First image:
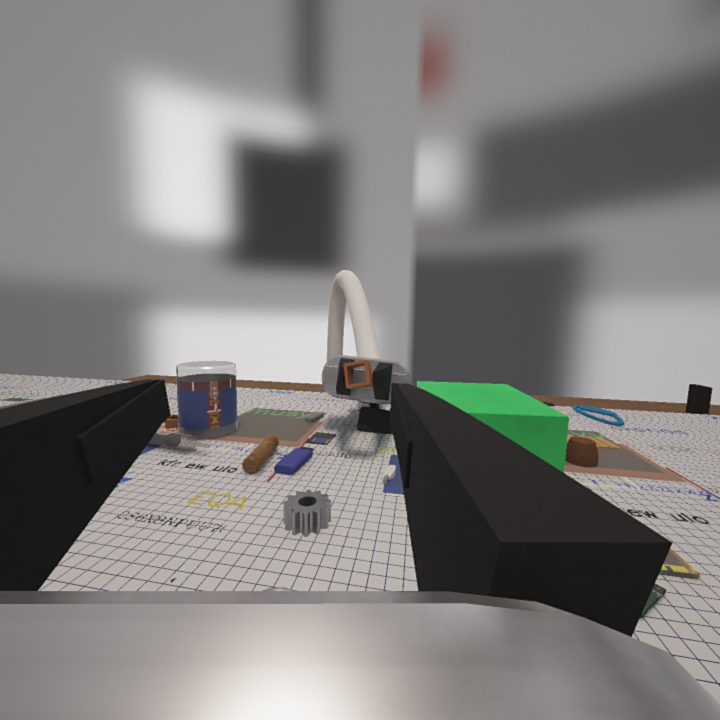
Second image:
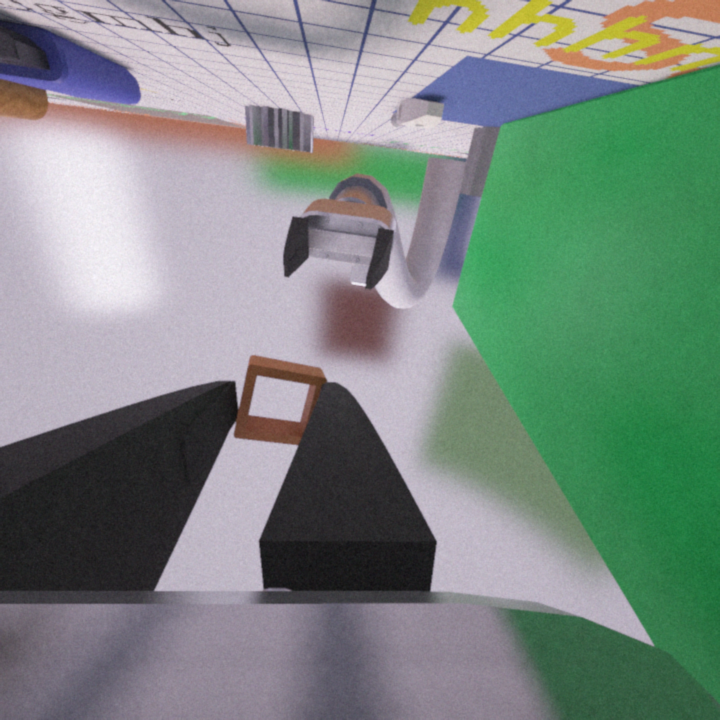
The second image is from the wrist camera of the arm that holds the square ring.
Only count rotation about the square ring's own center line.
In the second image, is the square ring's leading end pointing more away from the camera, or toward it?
away
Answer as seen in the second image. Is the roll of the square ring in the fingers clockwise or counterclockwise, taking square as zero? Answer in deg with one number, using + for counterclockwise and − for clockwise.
-15
